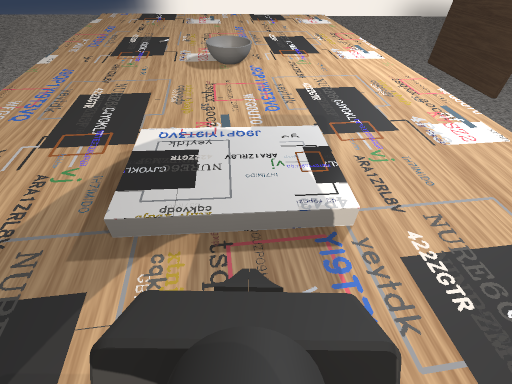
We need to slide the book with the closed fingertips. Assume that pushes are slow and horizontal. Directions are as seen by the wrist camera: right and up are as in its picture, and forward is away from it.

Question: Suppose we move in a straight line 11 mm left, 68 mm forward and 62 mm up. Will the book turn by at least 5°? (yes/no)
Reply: no
